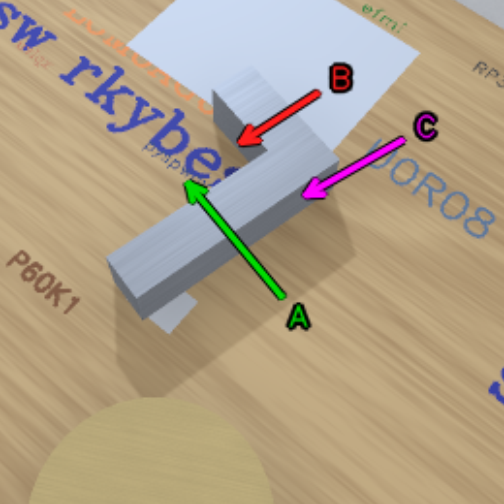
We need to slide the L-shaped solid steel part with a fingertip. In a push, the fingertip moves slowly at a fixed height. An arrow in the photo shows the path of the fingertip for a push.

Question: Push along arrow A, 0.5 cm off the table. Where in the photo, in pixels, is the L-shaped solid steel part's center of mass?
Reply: [235, 192]

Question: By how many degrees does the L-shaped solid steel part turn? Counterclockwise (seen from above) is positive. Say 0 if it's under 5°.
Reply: -32
